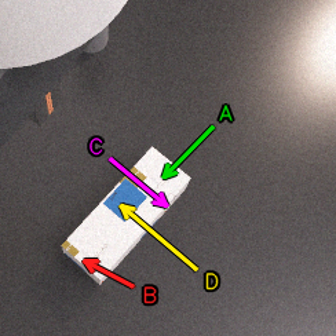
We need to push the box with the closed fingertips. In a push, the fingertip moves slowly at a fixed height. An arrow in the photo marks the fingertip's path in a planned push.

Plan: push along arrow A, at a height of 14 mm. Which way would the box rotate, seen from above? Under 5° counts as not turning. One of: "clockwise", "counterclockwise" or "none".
none
